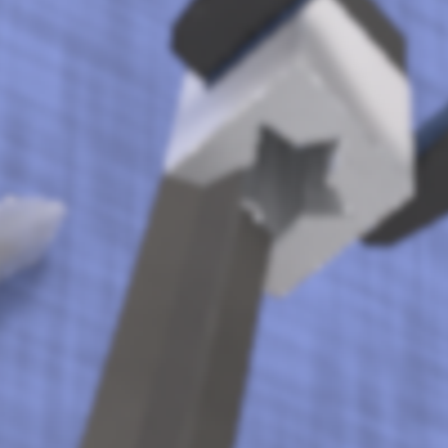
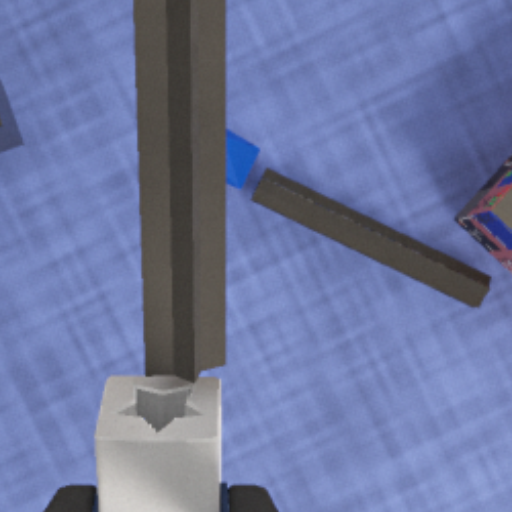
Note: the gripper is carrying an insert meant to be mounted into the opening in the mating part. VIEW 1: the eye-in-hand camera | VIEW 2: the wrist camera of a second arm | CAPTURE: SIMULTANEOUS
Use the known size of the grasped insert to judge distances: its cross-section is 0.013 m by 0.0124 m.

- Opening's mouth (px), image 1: (287, 183)
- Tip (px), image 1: (208, 220)
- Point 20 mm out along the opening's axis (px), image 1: (280, 256)
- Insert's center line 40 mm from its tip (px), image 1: (162, 403)
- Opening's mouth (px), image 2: (160, 405)
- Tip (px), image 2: (182, 365)
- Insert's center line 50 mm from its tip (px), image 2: (176, 35)
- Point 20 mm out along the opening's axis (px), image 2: (157, 284)
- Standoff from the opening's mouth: 2.6 mm
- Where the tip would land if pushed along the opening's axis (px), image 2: (182, 380)
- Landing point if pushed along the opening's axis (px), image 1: (209, 211)
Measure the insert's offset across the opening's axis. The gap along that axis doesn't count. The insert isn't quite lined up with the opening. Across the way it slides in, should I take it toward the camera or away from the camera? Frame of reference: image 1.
toward
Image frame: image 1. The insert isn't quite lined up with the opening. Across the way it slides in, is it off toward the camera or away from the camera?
away
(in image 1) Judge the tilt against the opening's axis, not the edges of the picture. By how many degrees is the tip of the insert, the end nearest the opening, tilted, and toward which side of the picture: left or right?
2° to the right
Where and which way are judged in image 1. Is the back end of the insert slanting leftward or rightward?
It slants leftward.
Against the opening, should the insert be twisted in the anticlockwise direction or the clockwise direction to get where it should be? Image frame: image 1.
clockwise
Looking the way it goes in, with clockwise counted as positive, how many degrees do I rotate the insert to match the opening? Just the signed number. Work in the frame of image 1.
+19
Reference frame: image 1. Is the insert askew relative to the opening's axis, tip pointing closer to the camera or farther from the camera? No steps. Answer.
Closer
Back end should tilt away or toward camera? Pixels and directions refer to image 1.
toward
